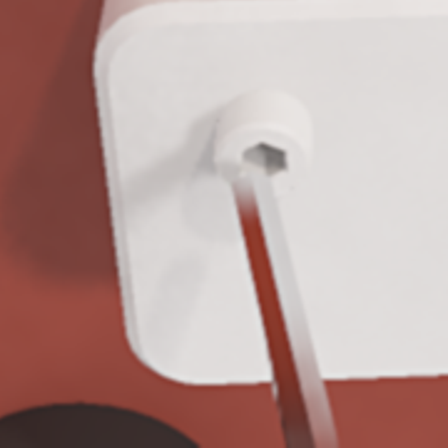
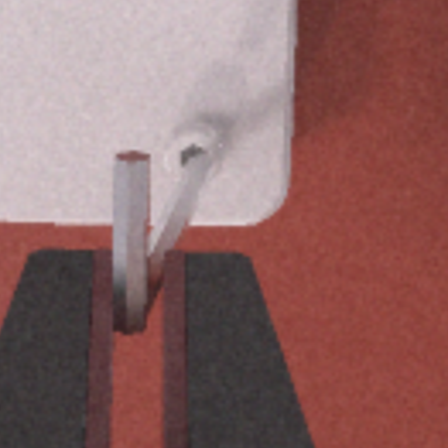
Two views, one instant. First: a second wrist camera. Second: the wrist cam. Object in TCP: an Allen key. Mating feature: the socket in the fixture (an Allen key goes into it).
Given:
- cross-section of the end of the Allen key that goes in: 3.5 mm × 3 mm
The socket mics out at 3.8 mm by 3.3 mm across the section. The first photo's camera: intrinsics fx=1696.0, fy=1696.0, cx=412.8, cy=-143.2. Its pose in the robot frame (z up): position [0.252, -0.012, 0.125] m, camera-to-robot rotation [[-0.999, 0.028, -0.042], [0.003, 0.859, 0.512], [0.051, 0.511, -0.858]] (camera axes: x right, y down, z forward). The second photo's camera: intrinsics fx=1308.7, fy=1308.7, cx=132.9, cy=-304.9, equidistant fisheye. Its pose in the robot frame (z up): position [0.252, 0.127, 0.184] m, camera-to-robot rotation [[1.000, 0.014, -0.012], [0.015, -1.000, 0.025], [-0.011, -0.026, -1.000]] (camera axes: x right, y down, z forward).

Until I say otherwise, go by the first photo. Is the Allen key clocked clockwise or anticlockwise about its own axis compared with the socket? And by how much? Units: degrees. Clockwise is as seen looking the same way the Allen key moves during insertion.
0.0 degrees
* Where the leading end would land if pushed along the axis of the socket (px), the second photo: (201, 158)

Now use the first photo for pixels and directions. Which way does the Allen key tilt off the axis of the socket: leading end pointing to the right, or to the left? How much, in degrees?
Left, 10.8 degrees
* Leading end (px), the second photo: (201, 165)
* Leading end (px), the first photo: (250, 187)
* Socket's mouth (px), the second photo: (194, 158)
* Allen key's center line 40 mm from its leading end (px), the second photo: (138, 293)
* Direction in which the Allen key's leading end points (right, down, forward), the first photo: [-0.24, -0.50, 0.83]
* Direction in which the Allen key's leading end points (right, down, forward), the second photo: [0.20, 0.03, 0.98]
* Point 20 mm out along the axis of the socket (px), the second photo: (200, 215)
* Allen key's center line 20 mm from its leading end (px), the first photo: (299, 393)
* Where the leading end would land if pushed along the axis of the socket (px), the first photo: (251, 164)
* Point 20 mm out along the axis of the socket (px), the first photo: (255, 367)
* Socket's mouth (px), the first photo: (263, 163)
